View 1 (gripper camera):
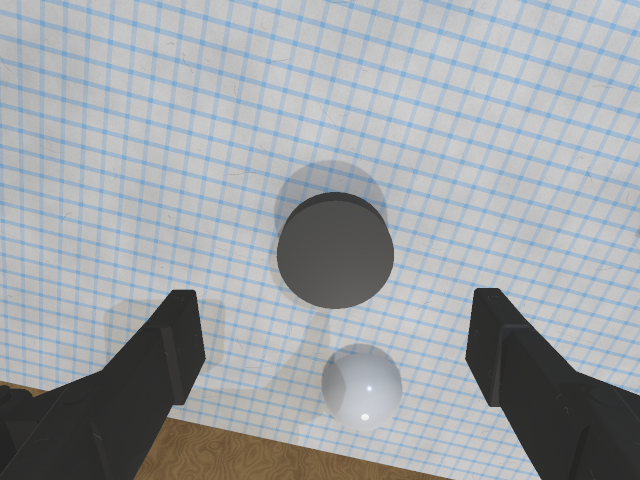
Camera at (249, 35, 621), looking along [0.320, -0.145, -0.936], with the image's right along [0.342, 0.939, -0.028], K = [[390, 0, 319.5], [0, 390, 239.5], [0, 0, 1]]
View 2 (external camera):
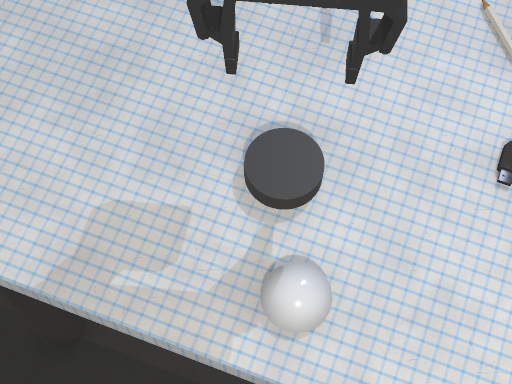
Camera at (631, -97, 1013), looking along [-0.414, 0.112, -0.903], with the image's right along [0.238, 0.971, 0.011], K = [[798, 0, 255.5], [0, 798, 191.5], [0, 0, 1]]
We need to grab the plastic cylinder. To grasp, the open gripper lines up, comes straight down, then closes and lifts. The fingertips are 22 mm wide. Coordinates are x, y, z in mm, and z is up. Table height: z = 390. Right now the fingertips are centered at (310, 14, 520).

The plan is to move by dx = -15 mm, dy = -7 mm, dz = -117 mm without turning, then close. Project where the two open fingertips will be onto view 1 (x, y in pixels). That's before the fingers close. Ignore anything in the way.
(242, 194) and (382, 192)

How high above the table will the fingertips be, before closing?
13 mm

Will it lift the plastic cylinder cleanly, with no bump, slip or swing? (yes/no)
no
